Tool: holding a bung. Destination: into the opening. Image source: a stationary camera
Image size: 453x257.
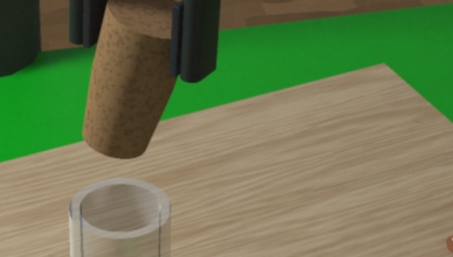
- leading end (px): (114, 139)
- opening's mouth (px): (120, 207)
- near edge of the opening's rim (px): (120, 231)
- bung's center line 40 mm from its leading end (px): (149, 23)
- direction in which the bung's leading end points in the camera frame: [-0.31, 0.80, 0.51]
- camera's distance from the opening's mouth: 46.3 cm
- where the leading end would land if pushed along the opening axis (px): (115, 211)
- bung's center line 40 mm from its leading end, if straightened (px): (113, 19)
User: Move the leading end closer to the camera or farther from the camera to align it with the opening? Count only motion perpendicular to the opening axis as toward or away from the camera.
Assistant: farther
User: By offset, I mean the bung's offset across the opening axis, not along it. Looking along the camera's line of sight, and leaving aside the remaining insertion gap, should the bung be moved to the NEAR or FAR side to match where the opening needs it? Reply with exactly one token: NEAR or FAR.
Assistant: FAR
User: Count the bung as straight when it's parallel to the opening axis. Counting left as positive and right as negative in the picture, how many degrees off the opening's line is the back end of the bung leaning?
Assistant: -14°
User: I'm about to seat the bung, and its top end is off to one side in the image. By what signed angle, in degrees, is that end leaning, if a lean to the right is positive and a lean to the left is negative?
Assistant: 14°
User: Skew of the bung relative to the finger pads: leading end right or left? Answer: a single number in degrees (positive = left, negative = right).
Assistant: 12
